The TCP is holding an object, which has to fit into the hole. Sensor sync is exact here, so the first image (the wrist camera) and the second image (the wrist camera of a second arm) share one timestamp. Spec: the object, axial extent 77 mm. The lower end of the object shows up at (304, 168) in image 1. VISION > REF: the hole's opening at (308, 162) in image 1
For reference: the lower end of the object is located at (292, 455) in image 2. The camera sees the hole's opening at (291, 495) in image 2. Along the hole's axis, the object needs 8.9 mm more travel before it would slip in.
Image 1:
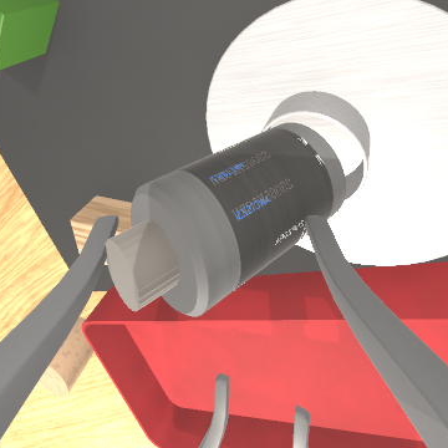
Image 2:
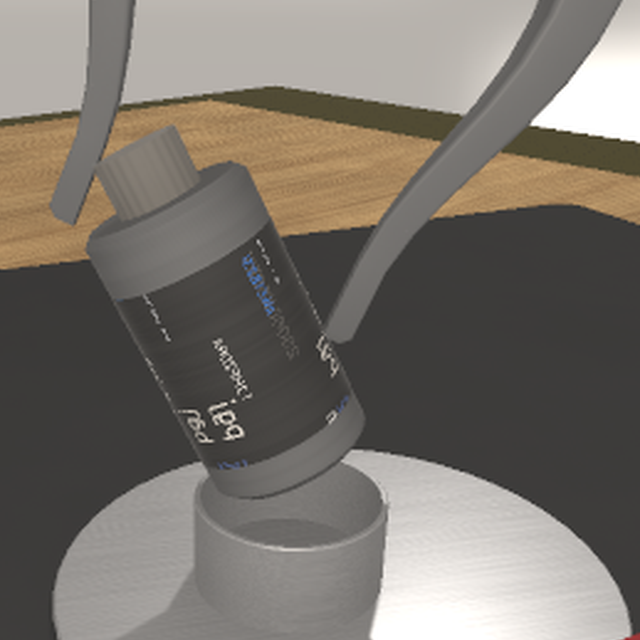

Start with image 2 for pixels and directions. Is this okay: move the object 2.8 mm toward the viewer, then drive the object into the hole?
No. Tilt the object's back end 27° to the right, pivoting on its leading end. Then make that move, and slide it straight in.
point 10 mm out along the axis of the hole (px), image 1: (303, 176)
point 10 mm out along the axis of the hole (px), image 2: (292, 457)
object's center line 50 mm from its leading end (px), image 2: (193, 263)
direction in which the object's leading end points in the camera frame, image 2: [0.44, 0.83, 0.34]
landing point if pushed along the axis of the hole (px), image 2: (290, 489)
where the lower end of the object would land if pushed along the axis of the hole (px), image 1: (308, 156)
